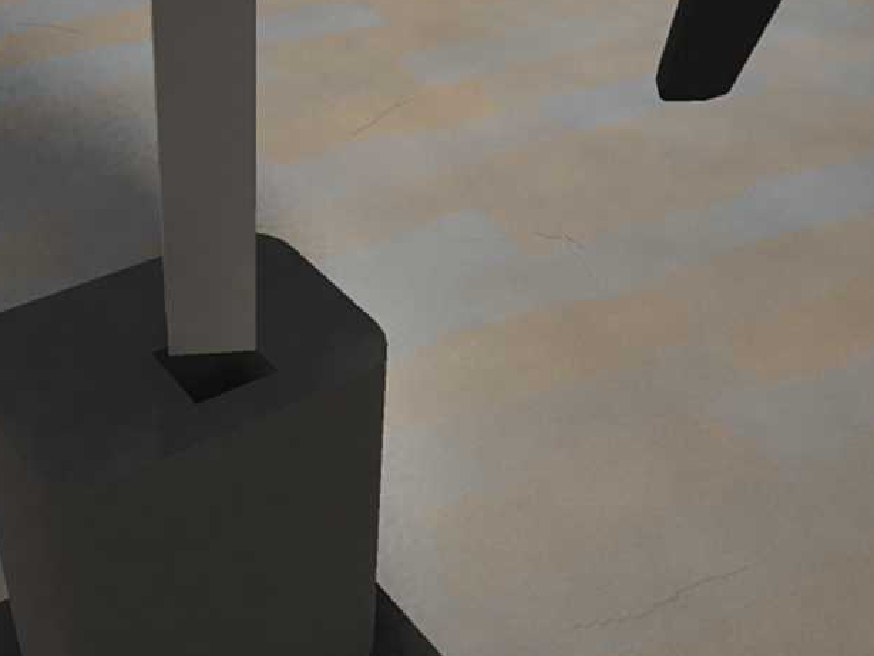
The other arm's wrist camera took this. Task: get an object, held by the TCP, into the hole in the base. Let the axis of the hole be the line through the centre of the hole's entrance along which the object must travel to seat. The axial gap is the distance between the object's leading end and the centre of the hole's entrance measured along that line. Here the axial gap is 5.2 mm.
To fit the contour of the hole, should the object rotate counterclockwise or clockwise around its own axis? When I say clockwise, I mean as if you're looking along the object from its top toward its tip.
counterclockwise
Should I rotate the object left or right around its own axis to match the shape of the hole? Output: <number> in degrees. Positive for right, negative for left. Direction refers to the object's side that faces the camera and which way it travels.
25
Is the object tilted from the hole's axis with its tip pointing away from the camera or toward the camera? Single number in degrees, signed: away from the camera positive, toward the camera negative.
-1
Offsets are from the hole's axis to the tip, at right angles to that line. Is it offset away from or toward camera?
Toward
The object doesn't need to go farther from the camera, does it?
Yes, it does.
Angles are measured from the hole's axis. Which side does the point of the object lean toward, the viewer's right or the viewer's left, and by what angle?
The viewer's left, 2°
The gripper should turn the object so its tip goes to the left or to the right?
So the tip goes to the right.
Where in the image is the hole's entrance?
(214, 361)
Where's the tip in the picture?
(209, 327)
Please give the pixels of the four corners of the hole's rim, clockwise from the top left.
(151, 353), (231, 322), (278, 370), (196, 404)
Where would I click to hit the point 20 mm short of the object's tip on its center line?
(204, 146)
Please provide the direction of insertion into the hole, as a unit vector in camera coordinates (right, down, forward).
[0.00, 0.78, 0.63]
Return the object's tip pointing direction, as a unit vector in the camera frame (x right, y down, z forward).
[-0.03, 0.79, 0.61]
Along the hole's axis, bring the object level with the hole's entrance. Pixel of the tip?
(211, 367)
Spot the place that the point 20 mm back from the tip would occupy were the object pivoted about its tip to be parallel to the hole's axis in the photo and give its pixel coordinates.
(198, 149)
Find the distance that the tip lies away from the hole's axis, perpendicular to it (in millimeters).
0.9
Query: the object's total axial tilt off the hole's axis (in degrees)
2
